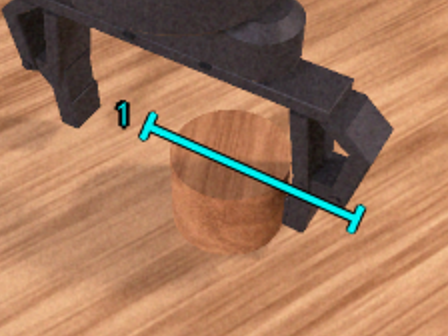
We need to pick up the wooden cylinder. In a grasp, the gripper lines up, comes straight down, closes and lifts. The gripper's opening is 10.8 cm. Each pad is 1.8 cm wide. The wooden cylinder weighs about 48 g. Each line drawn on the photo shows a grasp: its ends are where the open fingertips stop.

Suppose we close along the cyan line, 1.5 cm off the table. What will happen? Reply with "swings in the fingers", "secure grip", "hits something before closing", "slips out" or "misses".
secure grip
